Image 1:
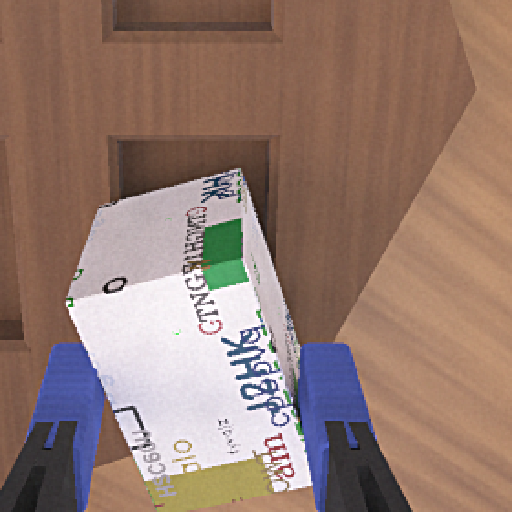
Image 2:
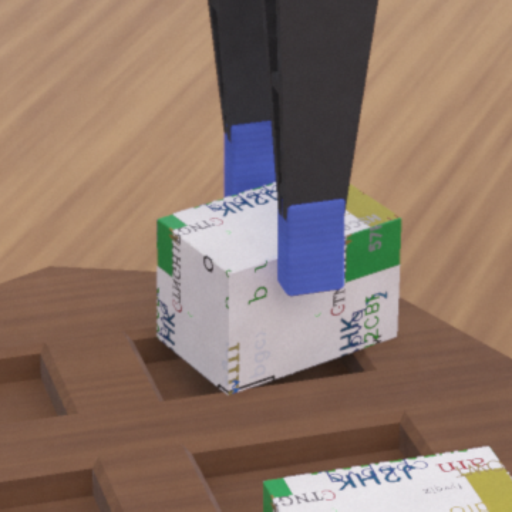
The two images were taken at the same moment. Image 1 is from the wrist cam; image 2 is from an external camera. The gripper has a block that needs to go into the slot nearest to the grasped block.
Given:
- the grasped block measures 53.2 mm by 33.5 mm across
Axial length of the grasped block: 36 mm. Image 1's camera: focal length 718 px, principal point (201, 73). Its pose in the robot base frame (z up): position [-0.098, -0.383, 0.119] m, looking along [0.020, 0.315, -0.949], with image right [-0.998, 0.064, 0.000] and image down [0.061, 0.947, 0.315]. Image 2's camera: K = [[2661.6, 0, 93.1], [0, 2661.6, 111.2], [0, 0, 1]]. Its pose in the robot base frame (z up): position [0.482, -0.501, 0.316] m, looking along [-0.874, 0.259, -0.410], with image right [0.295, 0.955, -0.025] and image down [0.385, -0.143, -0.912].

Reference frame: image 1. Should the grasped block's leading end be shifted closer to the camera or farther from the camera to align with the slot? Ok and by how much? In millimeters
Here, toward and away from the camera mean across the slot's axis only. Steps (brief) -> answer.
Image 1: leading end at (205, 284), slot at (194, 249)
Image 2: leading end at (276, 337), slot at (248, 350)
Let g be the gap along the axis, d the offset away from image 1's camera, and s the offset to the right in image 1
s ≈ 2.6 mm
In image 1 it looks 7.8 mm out along the axis: 0.53 g + 0.85 d - 0.01 s = 7.8
In image 2 it looks 3.3 mm out along the axis: 0.87 g + 0.14 d + 0.47 s = 3.3
Solving: g = 1.0 mm, d = 8.6 mm
=> 8.6 mm closer
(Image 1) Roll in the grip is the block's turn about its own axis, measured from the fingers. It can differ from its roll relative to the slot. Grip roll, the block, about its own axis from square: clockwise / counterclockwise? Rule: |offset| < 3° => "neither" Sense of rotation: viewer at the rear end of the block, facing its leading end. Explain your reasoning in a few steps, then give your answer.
Across its leading end, its midline runs from (137, 300) to (273, 266)
Square in the fingers, that would run from (134, 282) to (276, 285)
So it's rolled about 18° counterclockwise
=> Counterclockwise
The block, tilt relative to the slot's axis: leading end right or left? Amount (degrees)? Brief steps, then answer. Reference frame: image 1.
Leading end at (205, 284)
30 mm back along its center line: (199, 375)
If it were straight, that would be at (205, 375)
The difference has a component of 6.2 px left
At about 5.12 px/mm, that's 6.2 / 5.12 = 1.2 mm
Its rear end leans asin(1.2 / 30) = 2° that way, so its leading end points right
=> 2° right
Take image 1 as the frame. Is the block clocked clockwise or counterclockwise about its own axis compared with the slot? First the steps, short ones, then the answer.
Across its leading end, its midline runs from (137, 300) to (273, 266)
Matched to the slot, that would run from (134, 282) to (276, 285)
So it's rolled about 18° counterclockwise
=> Counterclockwise
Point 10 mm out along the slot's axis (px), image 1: (193, 274)
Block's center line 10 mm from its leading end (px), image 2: (277, 304)
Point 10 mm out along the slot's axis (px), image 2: (247, 316)
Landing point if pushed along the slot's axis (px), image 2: (276, 341)
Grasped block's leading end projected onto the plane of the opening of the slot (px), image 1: (205, 281)
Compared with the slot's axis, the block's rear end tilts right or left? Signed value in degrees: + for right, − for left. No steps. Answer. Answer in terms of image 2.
1
